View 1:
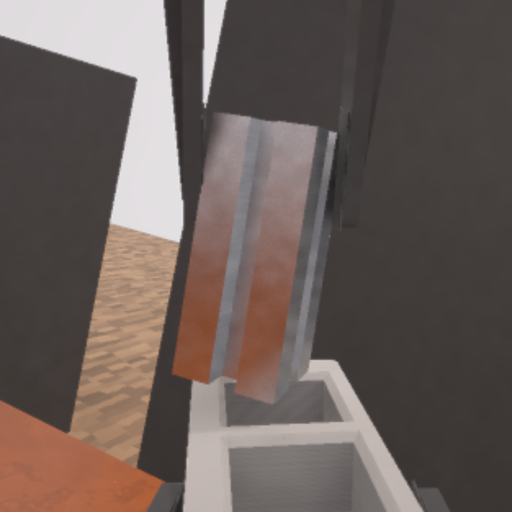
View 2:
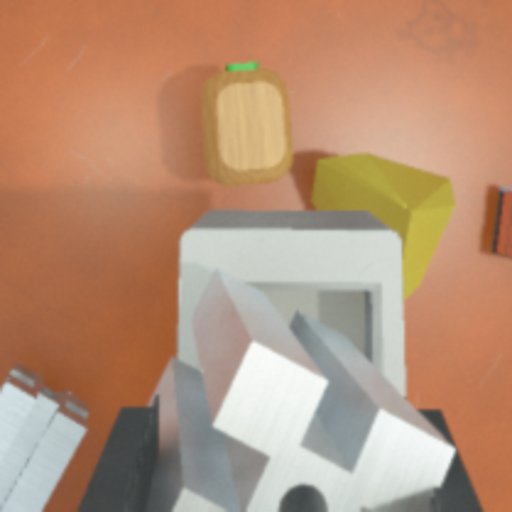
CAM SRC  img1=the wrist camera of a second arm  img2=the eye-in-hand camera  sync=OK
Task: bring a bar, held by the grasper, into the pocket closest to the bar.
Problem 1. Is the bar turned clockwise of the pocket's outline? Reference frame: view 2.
Yes.
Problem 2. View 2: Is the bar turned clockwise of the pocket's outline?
Yes.
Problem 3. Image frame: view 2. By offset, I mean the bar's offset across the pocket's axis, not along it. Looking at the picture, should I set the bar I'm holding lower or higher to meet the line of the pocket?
lower
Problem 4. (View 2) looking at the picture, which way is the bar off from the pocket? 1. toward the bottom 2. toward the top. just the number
2
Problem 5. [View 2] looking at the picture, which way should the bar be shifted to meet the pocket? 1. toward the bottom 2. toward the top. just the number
1
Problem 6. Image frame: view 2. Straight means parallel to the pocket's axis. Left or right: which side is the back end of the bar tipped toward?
Right
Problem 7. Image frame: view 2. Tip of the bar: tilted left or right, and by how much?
Left by 7.7°
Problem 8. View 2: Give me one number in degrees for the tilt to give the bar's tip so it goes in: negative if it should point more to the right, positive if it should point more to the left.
-7.7°
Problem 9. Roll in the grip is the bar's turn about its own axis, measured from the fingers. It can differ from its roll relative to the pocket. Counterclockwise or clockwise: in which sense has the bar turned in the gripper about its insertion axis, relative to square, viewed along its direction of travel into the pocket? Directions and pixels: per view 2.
Clockwise
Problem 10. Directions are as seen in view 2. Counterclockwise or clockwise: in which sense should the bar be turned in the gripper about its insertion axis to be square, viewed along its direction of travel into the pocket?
Counterclockwise
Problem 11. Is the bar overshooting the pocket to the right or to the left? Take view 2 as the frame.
left
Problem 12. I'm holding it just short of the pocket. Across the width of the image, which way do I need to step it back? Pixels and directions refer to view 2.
To the right.
